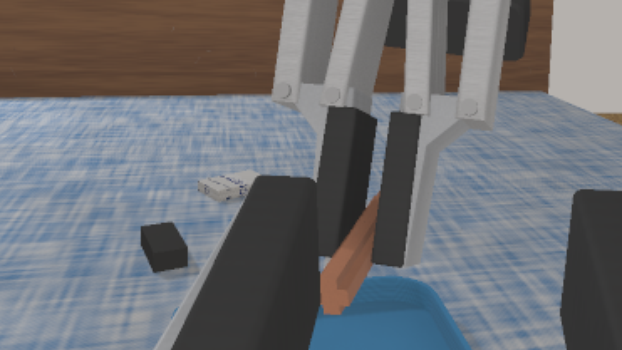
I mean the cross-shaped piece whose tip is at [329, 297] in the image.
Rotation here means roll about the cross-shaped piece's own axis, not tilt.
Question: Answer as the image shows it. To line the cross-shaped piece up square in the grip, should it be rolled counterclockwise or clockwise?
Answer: Clockwise
